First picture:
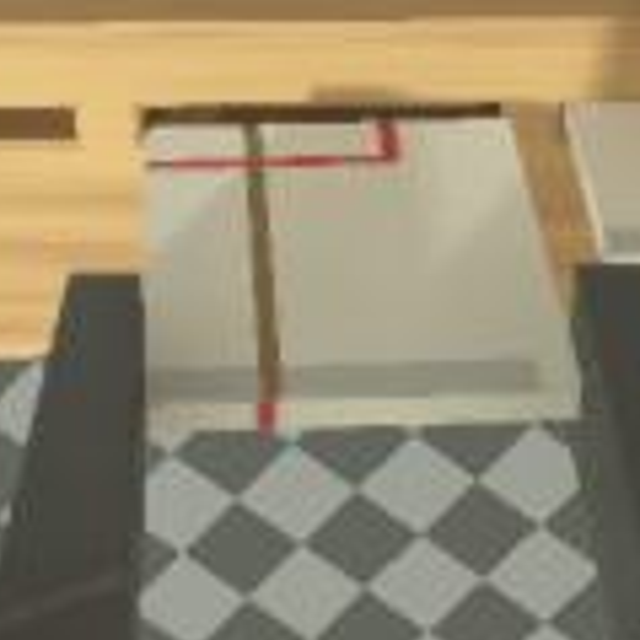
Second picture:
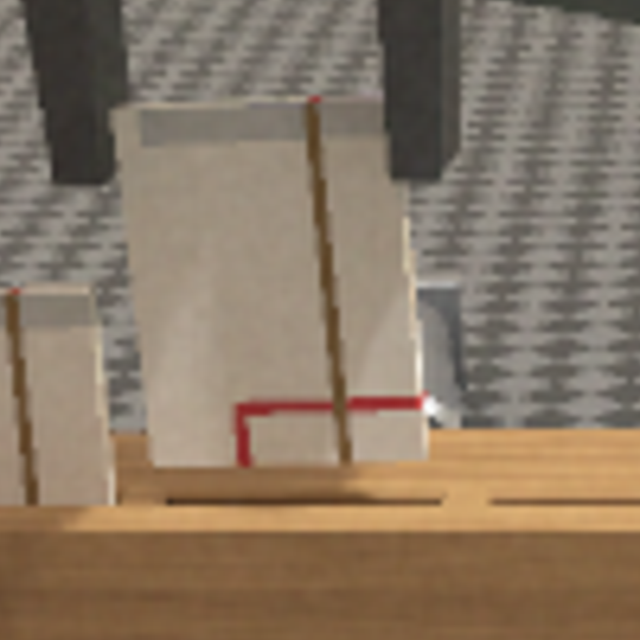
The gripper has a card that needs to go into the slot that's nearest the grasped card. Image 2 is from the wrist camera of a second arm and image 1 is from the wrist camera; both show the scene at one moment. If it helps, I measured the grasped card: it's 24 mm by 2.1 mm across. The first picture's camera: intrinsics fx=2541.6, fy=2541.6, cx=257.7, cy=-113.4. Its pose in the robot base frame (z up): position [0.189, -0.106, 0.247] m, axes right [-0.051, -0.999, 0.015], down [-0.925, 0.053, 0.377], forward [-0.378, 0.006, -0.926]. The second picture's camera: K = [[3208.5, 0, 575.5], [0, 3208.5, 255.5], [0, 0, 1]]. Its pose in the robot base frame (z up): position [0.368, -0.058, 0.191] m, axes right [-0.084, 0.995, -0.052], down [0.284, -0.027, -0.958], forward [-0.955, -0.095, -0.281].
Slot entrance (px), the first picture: (321, 125)
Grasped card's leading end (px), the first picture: (328, 135)
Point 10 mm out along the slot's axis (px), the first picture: (327, 197)
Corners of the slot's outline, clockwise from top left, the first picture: (141, 110), (501, 107), (500, 139), (142, 142)
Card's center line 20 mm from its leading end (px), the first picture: (349, 295)
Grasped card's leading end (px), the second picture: (290, 462)
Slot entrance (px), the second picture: (300, 497)
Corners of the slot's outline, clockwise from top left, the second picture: (167, 493), (440, 492), (435, 502), (160, 503)
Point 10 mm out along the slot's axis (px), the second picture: (291, 389)
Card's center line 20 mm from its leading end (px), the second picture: (267, 239)
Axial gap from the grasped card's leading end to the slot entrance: 0.4 cm
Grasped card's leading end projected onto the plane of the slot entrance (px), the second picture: (294, 502)
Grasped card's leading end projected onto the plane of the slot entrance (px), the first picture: (325, 109)

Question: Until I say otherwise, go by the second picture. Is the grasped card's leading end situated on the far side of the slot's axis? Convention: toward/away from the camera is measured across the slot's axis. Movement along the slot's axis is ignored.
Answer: No

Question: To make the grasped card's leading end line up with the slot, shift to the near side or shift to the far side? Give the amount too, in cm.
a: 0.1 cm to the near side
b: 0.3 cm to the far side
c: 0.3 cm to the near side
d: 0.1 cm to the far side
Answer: d
